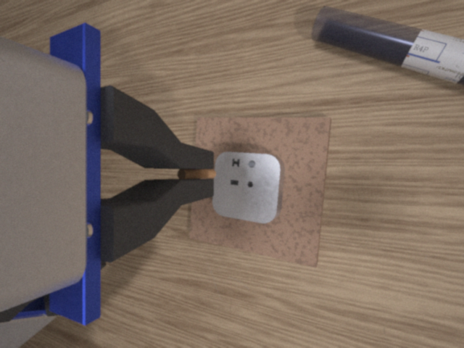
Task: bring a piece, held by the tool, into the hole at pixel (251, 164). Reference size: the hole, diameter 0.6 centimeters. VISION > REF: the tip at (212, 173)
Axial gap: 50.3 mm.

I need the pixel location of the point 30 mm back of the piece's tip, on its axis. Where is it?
(183, 174)
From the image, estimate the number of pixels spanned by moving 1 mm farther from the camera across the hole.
1.2
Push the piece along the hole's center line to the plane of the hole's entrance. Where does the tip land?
(243, 172)
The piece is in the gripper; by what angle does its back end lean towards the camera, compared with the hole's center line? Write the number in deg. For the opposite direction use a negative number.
0
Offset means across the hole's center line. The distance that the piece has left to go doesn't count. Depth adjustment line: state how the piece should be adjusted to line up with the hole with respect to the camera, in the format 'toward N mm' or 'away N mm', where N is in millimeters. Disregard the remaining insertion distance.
toward 6.8 mm
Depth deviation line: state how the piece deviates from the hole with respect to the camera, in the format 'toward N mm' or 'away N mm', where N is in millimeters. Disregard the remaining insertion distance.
away 6.8 mm
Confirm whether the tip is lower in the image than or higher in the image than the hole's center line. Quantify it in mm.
lower, 6.5 mm
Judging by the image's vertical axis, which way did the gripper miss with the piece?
Down
